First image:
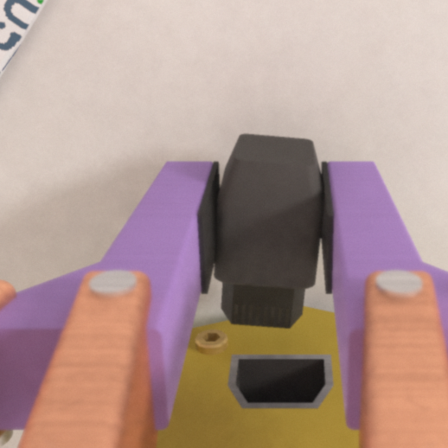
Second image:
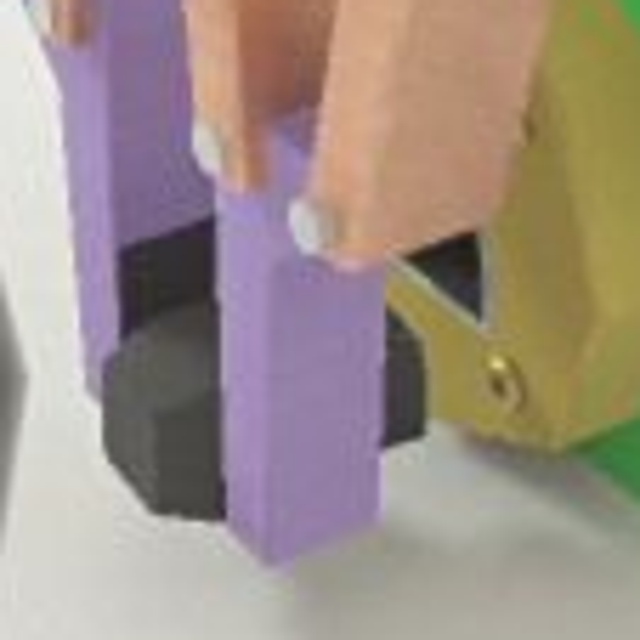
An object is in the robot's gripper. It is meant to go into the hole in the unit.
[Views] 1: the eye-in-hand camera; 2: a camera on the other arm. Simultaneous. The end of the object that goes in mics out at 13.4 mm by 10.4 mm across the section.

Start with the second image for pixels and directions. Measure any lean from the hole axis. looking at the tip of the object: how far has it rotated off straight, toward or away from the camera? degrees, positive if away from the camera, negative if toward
-3.0°

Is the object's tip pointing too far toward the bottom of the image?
Yes

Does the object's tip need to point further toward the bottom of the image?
No

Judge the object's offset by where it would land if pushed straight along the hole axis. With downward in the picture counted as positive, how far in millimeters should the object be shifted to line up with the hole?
-8.7 mm

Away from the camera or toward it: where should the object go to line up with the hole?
Toward it

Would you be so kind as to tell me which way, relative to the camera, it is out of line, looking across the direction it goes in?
Away from the camera
